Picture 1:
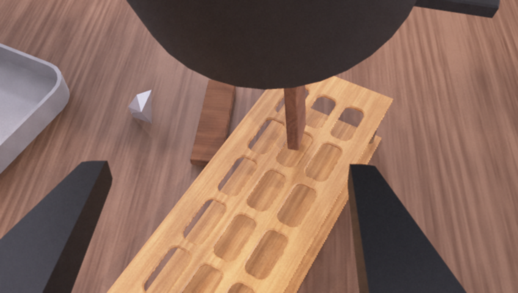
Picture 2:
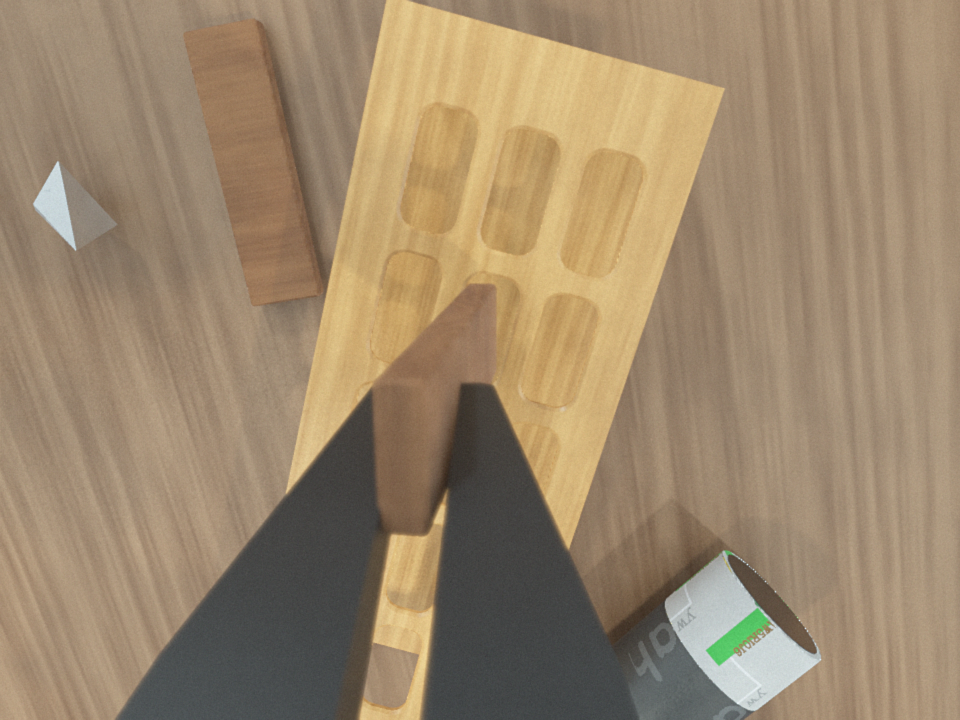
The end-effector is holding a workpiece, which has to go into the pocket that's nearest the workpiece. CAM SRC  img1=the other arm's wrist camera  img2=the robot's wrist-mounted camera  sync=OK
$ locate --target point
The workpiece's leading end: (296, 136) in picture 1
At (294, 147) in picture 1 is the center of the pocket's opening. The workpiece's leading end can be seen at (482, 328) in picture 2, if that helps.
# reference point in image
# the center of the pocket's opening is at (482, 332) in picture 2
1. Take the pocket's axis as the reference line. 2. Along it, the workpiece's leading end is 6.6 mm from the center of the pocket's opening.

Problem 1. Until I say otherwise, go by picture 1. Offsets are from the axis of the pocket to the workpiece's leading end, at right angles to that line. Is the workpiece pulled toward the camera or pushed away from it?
pushed
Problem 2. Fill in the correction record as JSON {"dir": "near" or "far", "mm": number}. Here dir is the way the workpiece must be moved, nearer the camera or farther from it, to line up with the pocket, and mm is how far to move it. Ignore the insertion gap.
{"dir": "near", "mm": 2}
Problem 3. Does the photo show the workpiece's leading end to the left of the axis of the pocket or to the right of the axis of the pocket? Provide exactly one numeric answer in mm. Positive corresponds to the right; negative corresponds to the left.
1
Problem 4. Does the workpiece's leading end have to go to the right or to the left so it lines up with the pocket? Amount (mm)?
1 mm left
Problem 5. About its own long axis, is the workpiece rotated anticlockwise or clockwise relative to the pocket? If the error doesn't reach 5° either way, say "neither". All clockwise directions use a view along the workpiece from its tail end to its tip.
Anticlockwise
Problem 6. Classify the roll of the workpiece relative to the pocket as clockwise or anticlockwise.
Anticlockwise
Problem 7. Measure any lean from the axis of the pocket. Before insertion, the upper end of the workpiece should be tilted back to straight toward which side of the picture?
Right
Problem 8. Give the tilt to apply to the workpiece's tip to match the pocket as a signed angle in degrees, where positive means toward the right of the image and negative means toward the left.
-4°
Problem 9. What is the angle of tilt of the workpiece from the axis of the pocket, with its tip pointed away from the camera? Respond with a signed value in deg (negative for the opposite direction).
-1
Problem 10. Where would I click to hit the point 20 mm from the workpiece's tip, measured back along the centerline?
(295, 109)
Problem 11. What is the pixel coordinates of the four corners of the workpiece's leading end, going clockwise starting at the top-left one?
(296, 123), (305, 124), (297, 150), (288, 148)
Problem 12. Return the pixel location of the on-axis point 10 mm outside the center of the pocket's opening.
(295, 135)
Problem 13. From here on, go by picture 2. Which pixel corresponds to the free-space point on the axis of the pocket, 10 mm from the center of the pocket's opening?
(479, 344)
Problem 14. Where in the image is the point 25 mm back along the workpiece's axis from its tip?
(461, 362)
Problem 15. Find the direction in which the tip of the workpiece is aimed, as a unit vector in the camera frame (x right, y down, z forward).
[0.13, -0.26, 0.96]
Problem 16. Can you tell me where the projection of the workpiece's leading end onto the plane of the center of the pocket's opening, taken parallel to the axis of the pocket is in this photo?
(483, 321)
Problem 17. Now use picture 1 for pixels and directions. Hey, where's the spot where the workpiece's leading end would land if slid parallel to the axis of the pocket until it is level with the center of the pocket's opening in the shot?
(296, 144)
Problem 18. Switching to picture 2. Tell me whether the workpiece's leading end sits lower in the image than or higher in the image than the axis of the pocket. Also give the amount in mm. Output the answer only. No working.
2 mm higher
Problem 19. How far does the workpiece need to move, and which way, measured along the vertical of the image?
2 mm toward the bottom
